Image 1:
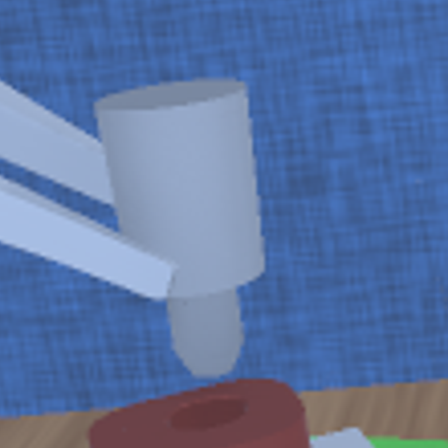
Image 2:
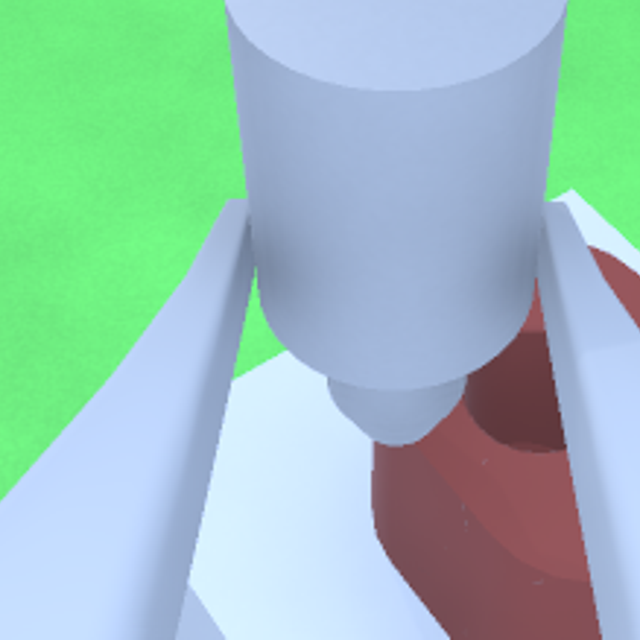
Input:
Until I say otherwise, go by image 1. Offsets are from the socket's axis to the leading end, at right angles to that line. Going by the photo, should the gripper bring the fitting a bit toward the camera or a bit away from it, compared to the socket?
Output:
A bit toward the camera, 12.7 mm.

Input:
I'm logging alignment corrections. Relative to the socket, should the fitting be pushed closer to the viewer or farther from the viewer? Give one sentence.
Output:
It should be pushed closer to the viewer.

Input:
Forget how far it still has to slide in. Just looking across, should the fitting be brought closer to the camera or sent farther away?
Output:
closer

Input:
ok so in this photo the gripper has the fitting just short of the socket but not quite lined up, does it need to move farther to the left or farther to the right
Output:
farther to the left

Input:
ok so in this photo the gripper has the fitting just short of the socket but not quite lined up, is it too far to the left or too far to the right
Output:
too far to the right

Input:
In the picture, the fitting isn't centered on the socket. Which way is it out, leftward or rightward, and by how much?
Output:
Rightward, 2.1 mm
